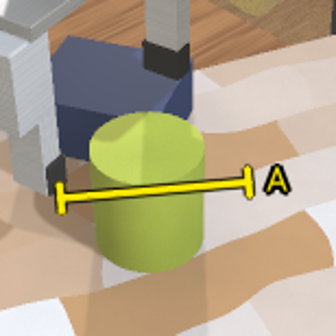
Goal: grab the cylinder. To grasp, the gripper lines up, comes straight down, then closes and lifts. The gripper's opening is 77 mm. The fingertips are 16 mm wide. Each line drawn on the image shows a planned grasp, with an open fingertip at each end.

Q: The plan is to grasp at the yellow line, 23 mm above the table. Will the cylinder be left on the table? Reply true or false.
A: false
